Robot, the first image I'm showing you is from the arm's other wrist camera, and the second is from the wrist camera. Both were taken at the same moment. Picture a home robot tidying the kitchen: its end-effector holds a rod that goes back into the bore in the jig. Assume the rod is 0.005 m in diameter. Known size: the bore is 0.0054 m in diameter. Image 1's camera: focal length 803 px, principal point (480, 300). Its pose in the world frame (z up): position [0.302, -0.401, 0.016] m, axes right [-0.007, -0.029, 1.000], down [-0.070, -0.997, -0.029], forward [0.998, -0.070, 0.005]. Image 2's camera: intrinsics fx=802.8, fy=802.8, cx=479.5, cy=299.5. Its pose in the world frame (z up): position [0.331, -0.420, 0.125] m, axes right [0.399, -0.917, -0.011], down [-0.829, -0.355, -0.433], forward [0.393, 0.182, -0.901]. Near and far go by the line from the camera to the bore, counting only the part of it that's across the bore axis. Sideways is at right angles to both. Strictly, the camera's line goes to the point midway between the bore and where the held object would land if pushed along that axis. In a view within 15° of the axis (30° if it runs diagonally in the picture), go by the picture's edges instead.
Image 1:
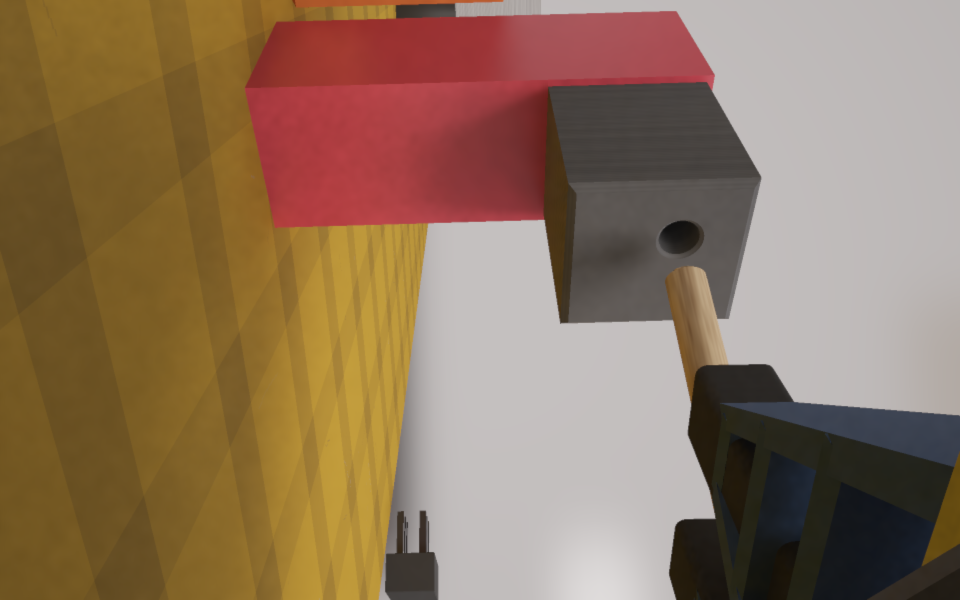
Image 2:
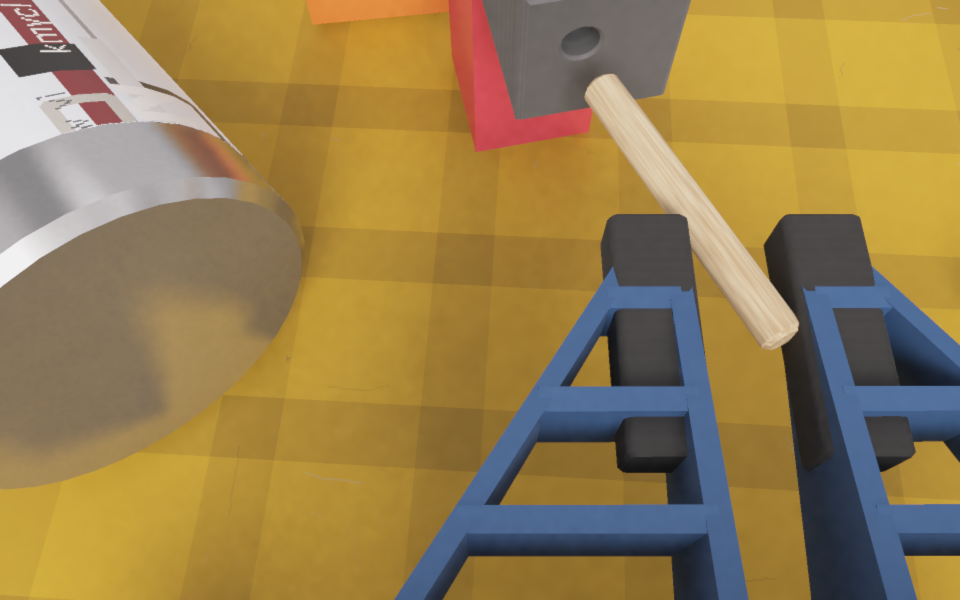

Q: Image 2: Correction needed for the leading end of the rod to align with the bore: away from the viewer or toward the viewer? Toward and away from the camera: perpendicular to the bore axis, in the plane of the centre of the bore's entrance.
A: toward

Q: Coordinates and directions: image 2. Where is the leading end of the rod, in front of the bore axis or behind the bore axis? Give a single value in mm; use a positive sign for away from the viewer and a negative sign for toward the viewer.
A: +1.0

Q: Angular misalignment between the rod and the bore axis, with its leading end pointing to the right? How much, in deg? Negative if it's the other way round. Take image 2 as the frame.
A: -14

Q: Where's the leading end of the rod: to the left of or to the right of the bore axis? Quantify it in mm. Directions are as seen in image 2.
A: 0.4 mm right

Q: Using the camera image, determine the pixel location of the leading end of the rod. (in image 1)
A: (684, 275)

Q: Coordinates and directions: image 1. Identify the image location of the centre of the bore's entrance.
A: (679, 239)

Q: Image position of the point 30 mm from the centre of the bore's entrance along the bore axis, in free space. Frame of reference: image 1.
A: (743, 408)

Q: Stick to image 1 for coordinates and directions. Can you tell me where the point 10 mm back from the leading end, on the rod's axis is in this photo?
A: (700, 342)

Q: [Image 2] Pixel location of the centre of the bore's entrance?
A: (581, 43)

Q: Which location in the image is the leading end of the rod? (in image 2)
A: (598, 85)

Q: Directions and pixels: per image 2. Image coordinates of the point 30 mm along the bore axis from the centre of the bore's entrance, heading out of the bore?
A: (646, 232)

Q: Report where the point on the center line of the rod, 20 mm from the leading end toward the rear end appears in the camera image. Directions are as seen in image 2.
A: (681, 199)

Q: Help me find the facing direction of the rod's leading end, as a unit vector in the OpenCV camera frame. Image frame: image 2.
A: [-0.45, -0.80, 0.40]

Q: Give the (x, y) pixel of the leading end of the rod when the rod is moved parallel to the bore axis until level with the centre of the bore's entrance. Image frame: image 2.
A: (585, 47)

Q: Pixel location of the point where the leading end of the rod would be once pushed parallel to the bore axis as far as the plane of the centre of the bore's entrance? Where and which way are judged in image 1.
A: (673, 243)
